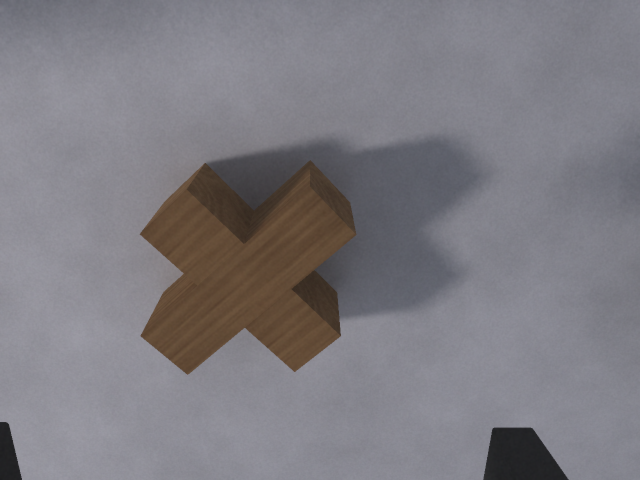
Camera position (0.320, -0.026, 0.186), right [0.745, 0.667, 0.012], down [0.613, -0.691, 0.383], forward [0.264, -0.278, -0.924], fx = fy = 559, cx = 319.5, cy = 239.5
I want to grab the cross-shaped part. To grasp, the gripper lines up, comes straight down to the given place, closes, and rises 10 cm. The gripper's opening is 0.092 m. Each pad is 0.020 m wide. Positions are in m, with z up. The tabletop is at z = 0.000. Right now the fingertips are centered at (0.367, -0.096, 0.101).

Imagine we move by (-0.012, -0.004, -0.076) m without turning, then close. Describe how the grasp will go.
It's held firmly, and lifts cleanly.
